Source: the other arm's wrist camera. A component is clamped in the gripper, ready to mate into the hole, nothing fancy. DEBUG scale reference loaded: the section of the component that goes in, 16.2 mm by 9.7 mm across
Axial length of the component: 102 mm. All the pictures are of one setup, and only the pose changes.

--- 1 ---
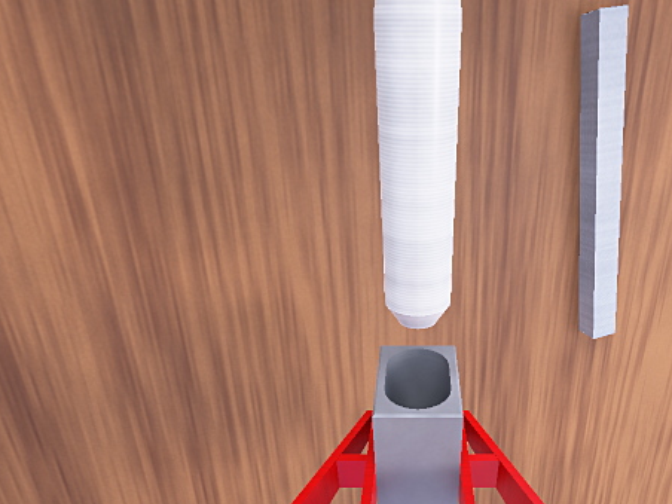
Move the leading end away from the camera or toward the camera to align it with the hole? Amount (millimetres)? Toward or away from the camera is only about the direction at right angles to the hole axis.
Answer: 0 mm
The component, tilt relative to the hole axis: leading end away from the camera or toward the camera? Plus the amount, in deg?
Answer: 0.0 degrees
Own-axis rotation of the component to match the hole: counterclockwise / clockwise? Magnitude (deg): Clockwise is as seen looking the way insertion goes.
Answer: 0.0 degrees
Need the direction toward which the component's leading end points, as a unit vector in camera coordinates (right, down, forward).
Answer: [0.00, 0.83, 0.55]

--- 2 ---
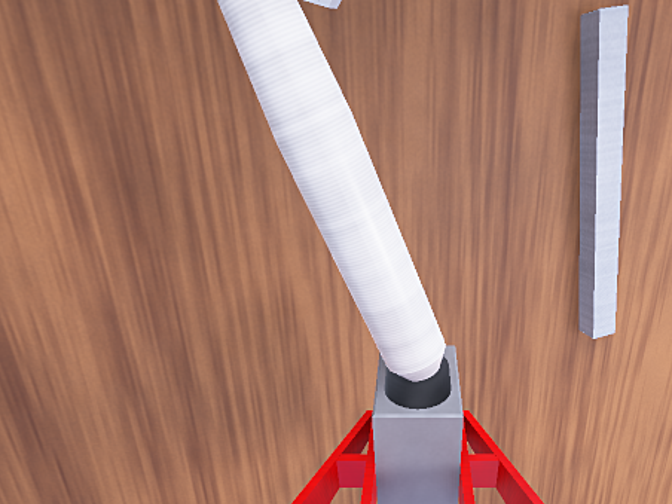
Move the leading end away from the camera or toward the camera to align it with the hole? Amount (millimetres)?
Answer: 2 mm away
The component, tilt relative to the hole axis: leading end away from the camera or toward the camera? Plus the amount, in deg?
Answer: 0.2 degrees toward
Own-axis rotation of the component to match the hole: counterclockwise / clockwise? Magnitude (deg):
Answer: 12.3 degrees clockwise
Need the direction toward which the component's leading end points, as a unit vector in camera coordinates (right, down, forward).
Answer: [0.35, 0.78, 0.51]

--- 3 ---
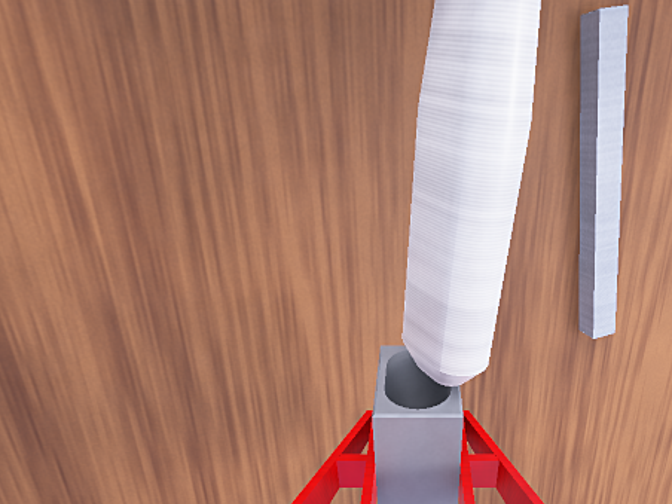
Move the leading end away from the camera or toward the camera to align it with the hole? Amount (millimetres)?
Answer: 2 mm away
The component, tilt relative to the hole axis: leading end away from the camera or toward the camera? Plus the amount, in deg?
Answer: 1.9 degrees toward
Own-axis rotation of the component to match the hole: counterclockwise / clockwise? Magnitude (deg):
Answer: 35.7 degrees clockwise
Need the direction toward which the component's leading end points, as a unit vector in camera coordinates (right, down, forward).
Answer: [-0.08, 0.85, 0.53]

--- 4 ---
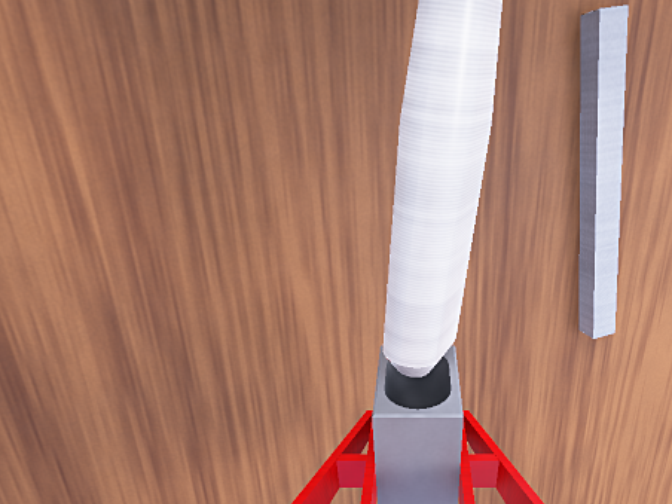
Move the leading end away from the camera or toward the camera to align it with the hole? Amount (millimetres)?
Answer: 2 mm toward
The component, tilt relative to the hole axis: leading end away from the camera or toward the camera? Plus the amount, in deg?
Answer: 0.4 degrees toward
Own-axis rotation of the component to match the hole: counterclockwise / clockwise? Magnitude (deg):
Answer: 24.1 degrees counterclockwise
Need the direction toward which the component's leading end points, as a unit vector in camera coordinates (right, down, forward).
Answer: [-0.10, 0.83, 0.54]

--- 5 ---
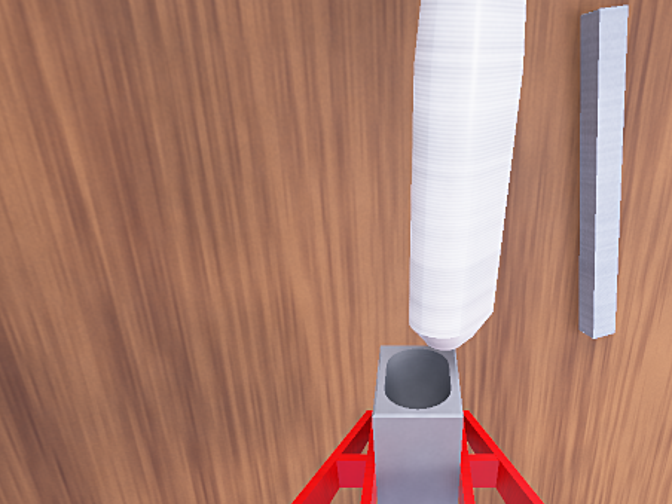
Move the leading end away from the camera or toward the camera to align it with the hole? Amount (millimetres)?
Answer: 1 mm toward
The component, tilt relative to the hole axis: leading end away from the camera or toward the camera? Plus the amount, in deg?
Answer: 0.1 degrees toward
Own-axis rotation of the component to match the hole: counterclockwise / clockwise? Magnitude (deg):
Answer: 37.6 degrees counterclockwise
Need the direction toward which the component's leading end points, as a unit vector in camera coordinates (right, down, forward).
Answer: [-0.03, 0.83, 0.55]

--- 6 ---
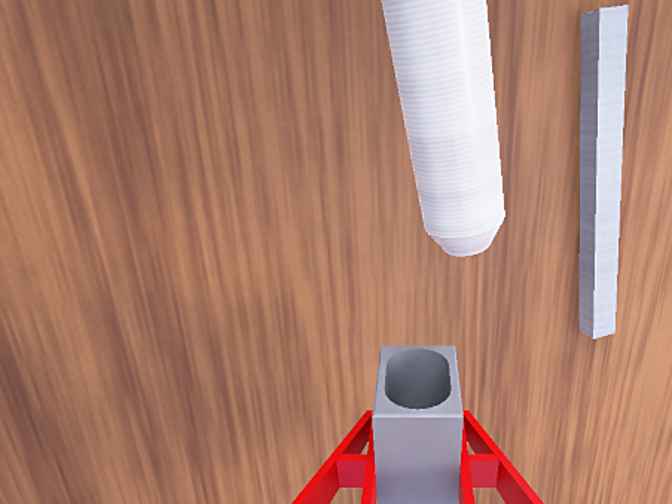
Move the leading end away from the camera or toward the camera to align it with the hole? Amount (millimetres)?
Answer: 7 mm away
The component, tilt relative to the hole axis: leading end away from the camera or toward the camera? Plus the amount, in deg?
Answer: 4.4 degrees away
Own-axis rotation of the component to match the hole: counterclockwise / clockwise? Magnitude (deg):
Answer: 0.4 degrees counterclockwise
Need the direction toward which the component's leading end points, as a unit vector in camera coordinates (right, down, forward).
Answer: [0.19, 0.78, 0.60]

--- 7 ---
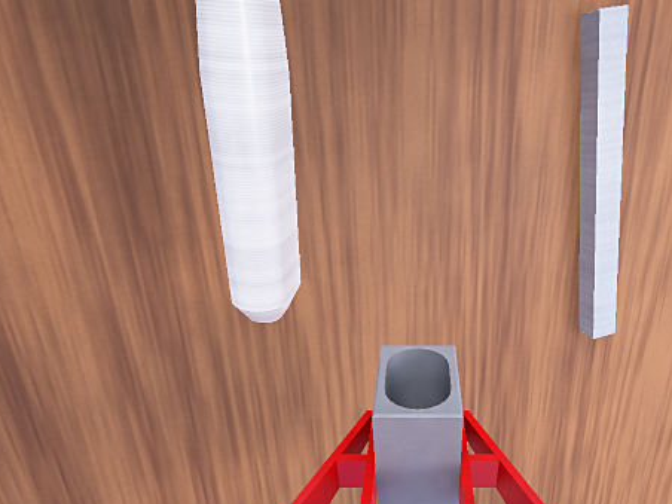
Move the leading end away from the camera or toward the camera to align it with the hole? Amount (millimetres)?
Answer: 16 mm toward
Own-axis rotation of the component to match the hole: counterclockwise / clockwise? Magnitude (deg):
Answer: 5.6 degrees counterclockwise
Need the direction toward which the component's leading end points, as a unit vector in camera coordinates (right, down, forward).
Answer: [-0.08, 0.83, 0.55]

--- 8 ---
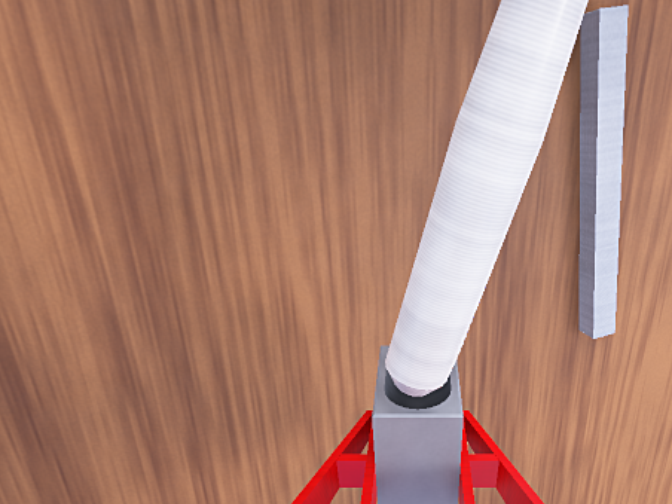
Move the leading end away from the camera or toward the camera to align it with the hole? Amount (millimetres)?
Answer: 5 mm away
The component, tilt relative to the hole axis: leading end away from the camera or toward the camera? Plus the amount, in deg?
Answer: 1.8 degrees away
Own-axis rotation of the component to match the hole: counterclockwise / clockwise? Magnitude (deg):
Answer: 17.6 degrees counterclockwise
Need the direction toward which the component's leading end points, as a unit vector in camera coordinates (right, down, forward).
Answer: [-0.27, 0.79, 0.56]
